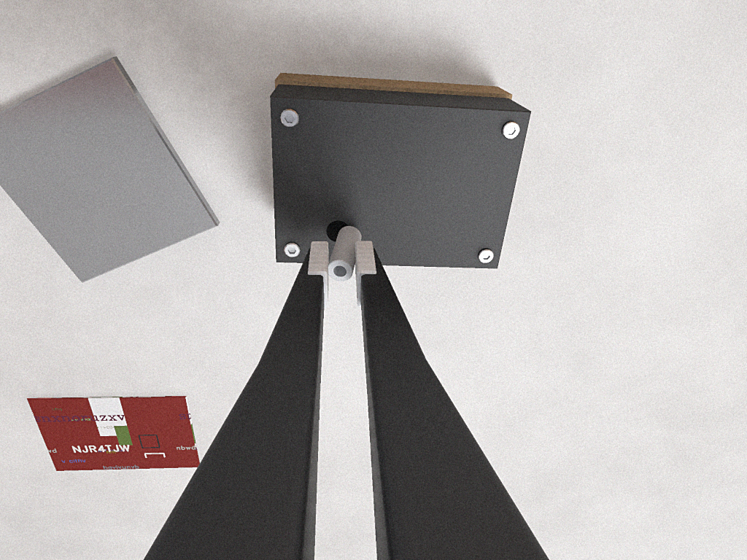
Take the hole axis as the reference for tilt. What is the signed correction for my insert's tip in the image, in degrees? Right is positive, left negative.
-9°

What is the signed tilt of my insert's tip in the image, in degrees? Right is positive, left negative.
9°

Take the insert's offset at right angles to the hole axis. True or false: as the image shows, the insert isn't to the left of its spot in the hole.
True

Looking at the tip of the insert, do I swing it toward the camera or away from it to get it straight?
Away

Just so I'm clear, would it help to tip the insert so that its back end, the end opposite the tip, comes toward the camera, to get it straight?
Yes
